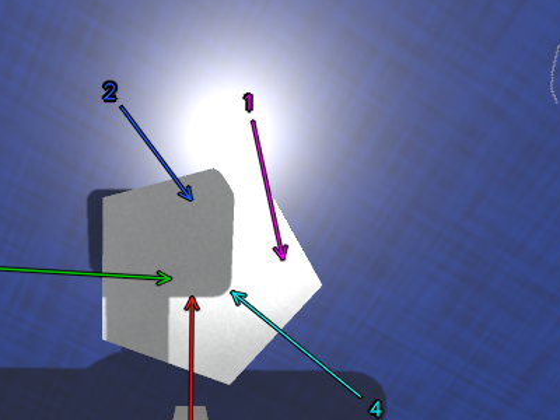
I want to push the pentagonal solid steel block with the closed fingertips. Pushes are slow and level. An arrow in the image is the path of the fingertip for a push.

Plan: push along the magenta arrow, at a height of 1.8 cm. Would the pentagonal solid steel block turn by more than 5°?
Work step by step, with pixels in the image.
The push goes from [252, 121] to [282, 258].
In the image, it goes mostly down.
The center of mass is at [200, 262].
The push's line passes right of the center of mass.
Pushing down, right of the center of mass, turns it clockwise.
Answer: Yes
